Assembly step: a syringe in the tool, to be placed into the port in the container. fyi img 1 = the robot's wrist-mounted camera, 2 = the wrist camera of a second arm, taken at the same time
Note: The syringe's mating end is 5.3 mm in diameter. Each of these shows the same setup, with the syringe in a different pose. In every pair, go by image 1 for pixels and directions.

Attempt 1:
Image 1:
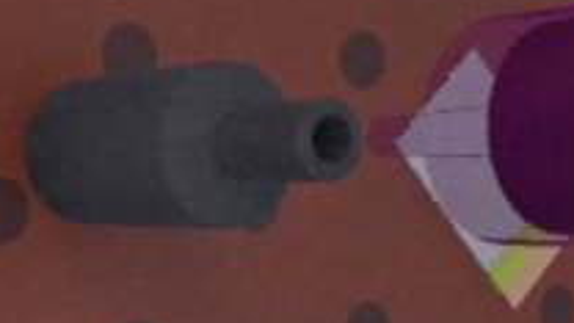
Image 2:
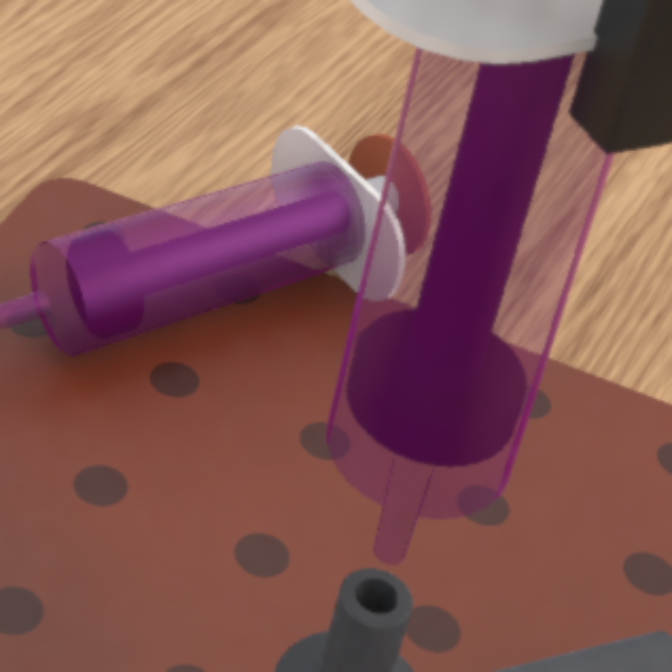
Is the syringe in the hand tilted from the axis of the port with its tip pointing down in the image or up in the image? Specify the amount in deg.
0 deg

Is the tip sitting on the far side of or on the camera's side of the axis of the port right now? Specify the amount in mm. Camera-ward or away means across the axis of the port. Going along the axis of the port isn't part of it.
0.0 mm

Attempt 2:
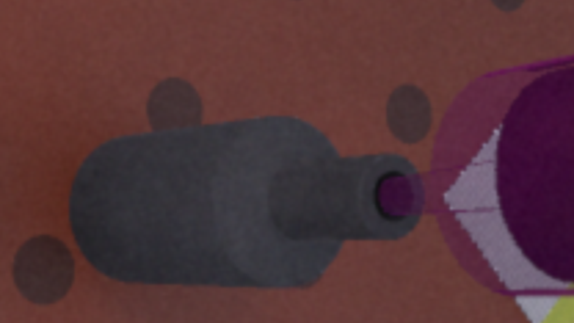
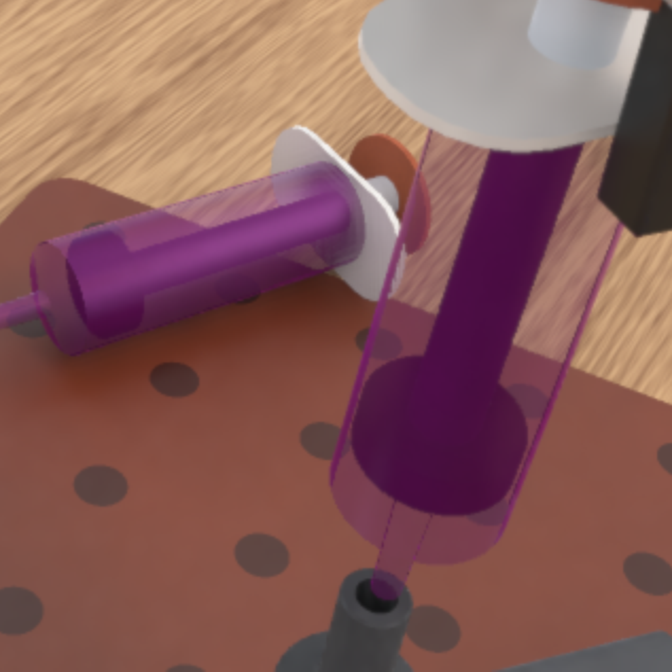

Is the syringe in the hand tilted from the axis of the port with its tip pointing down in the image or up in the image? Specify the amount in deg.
down, 2 deg

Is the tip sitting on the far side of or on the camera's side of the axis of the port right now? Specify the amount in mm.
camera's side, 1.2 mm
